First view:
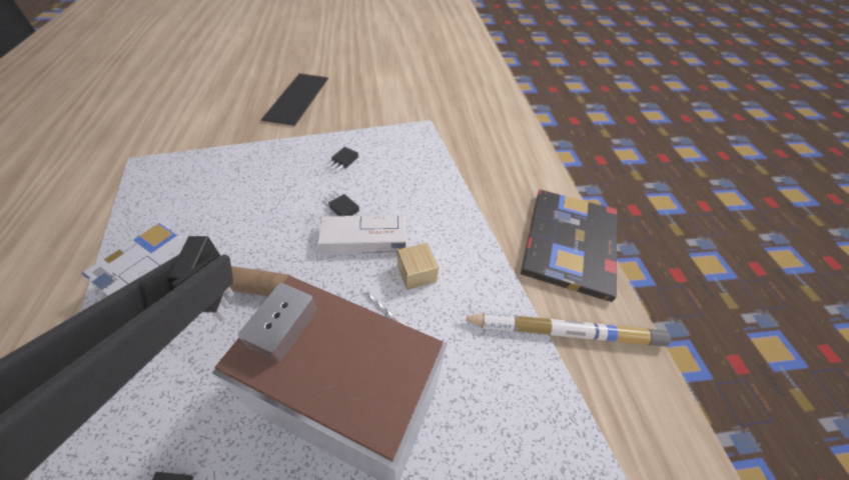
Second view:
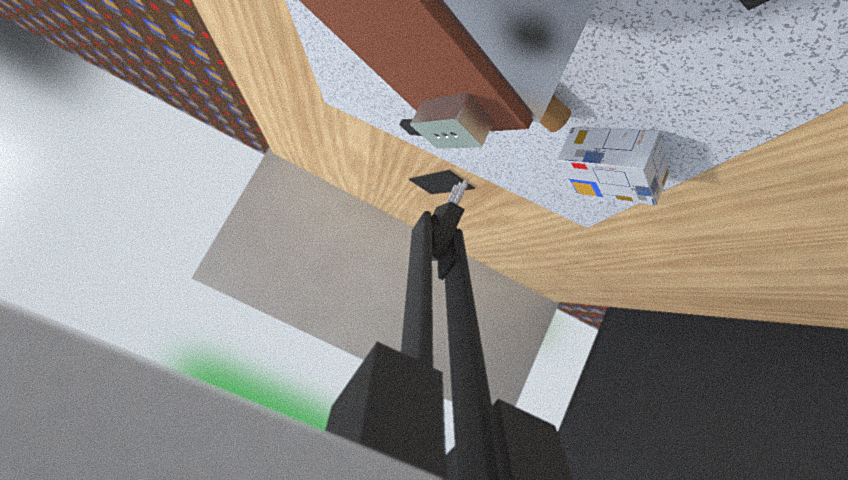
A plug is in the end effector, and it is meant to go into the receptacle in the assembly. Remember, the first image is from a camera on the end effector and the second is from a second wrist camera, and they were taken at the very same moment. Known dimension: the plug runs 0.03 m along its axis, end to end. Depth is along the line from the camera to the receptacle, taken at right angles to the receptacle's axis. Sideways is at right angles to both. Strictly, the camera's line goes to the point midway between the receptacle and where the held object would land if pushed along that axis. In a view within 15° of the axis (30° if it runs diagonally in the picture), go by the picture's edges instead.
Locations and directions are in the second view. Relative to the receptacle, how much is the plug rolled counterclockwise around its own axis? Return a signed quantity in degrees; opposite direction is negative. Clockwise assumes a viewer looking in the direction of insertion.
25
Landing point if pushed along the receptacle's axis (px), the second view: (478, 150)
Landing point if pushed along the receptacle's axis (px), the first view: (240, 324)
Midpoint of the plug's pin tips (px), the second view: (461, 183)
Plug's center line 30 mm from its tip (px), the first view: (188, 256)
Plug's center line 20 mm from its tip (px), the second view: (438, 232)
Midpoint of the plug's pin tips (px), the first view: (226, 306)
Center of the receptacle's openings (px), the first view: (276, 315)
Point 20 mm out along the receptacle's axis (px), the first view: (262, 289)
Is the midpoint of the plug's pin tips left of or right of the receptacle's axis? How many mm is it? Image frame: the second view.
Right, 13.7 mm
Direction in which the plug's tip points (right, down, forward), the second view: [0.42, -0.89, 0.16]
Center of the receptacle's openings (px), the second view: (444, 135)
